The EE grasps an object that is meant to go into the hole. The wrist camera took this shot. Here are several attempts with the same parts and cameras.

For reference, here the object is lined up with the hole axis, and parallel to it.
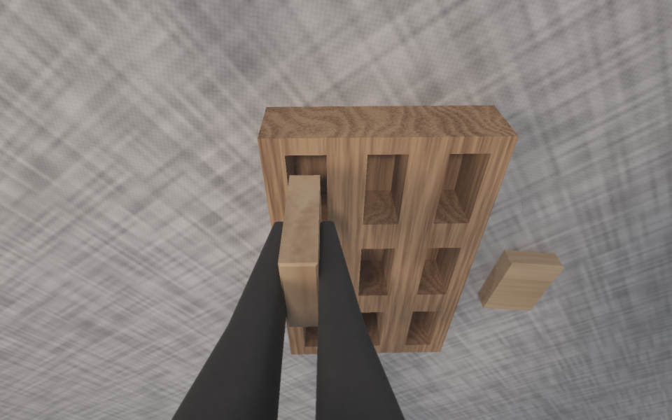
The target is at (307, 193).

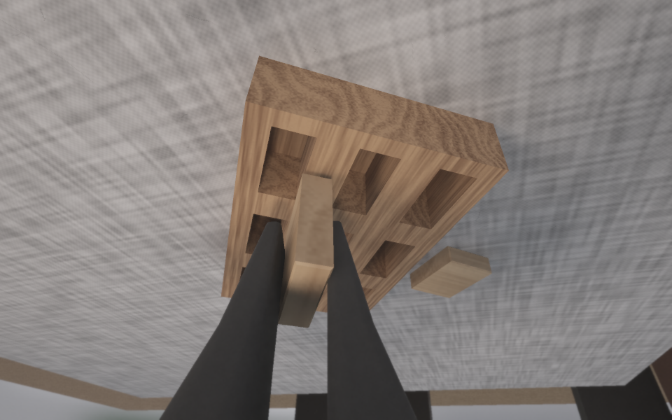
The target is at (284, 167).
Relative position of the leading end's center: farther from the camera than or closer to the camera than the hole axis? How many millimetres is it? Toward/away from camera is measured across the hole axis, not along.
11.1 mm farther
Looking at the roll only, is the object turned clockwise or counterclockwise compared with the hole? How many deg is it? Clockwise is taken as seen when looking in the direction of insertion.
1° counterclockwise
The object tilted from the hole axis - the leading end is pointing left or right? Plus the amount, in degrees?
1° left
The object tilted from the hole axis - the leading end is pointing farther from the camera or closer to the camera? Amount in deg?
12° farther
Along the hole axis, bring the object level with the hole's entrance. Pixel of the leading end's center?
(309, 191)
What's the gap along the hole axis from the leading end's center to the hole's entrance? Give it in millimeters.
7.2 mm

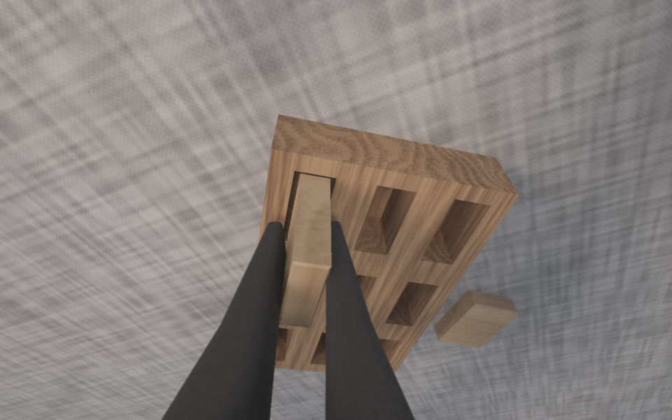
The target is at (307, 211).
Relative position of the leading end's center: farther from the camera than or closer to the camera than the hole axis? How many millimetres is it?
2.1 mm closer
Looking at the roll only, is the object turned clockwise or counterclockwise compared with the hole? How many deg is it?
0°
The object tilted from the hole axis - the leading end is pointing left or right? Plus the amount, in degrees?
0°
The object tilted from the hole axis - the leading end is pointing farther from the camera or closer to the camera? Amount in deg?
0°
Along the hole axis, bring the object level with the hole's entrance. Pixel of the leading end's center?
(307, 206)
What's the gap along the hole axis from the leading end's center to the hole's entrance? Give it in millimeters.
0.2 mm
